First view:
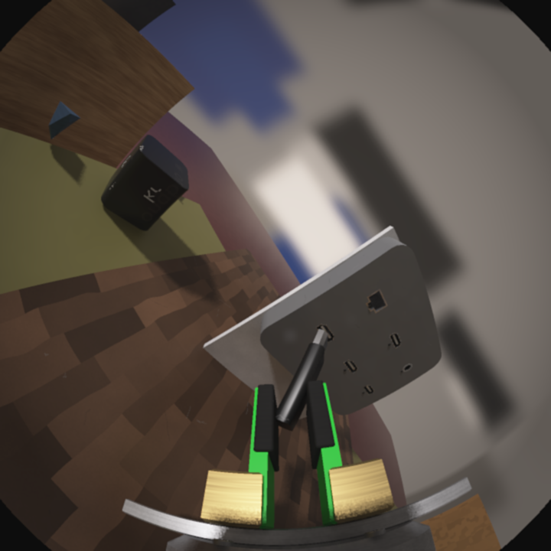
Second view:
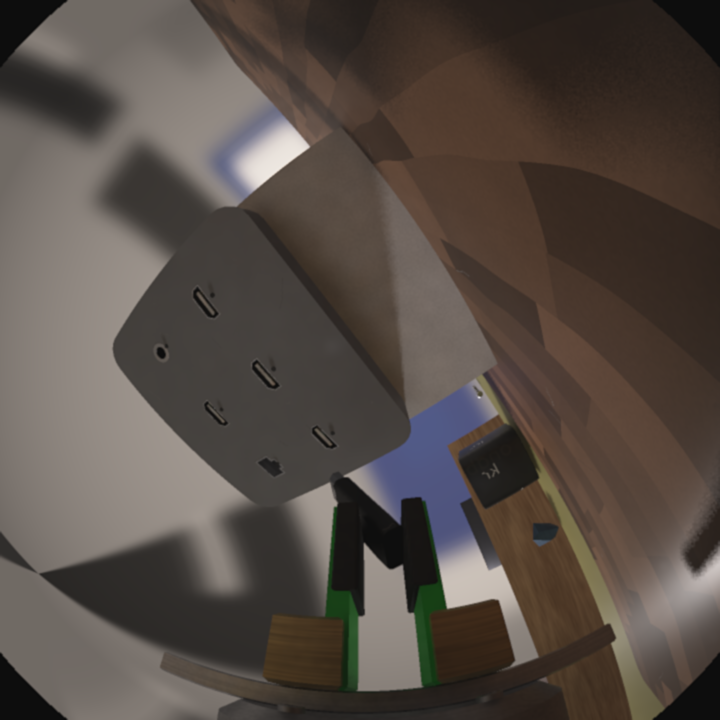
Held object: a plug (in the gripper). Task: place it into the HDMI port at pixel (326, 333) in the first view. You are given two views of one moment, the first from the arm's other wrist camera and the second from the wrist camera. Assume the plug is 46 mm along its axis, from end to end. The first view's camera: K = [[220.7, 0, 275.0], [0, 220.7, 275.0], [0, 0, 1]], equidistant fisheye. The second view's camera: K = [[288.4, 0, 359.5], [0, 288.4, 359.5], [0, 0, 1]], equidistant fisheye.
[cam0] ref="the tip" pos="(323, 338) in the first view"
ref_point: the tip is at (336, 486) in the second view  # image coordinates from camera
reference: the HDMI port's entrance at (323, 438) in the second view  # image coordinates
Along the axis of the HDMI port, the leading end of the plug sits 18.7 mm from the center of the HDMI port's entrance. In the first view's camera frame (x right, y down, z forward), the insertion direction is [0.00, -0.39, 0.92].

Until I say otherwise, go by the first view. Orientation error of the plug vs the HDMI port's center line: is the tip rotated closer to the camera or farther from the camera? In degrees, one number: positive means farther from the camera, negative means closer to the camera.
-9
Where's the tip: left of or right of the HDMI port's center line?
left
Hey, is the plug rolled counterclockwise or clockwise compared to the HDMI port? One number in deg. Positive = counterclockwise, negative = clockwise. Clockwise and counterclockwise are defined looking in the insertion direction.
-31
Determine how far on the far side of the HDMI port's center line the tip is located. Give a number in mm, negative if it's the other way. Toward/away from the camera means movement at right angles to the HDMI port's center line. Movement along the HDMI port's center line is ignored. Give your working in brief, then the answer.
The first view: tip at (323, 338), HDMI port at (326, 333)
The second view: tip at (336, 486), HDMI port at (323, 438)
Let g be the gap along the axis, d the offset away from the first view's camera, and s the offset to the right in the first view
s ≈ -2.2 mm
In the first view it looks 2.0 mm out along the axis: 0.64 g + 0.76 d + 0.01 s = 2.0
In the second view it looks 19.6 mm out along the axis: 0.63 g - 0.66 d + 0.4 s = 19.6
Solving: g = 18.8 mm, d = -13.1 mm
Answer: -13.1
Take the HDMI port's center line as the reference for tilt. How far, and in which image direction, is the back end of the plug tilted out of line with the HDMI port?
31° to the left
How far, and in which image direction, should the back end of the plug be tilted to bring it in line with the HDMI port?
31° to the right
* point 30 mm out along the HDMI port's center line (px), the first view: (337, 370)
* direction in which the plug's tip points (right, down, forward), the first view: [0.44, -0.61, 0.65]
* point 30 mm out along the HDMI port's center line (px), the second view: (314, 488)
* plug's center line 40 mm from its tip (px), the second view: (385, 539)
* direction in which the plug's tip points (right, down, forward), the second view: [-0.44, -0.05, 0.90]
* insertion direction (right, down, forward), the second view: [0.00, -0.39, 0.92]
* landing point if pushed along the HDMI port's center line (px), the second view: (338, 457)
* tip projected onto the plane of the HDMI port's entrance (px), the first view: (317, 317)
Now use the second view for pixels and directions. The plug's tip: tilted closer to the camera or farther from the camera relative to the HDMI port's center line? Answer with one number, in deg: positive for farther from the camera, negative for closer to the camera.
24
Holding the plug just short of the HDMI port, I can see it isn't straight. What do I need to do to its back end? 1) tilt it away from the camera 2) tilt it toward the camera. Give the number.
1
